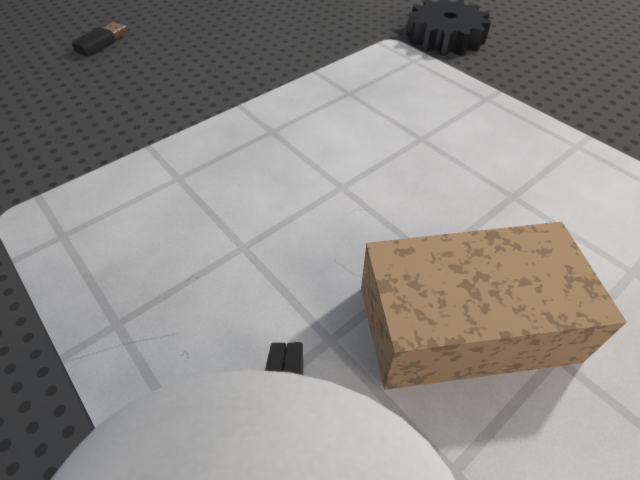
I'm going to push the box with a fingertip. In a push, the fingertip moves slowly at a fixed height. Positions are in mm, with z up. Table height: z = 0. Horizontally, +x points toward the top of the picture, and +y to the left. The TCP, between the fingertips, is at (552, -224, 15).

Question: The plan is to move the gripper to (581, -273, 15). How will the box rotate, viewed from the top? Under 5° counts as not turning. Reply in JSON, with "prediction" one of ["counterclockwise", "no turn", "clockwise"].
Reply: {"prediction": "clockwise"}

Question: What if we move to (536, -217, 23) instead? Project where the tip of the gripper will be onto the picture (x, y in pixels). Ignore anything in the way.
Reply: (256, 399)

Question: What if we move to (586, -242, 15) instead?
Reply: (341, 269)
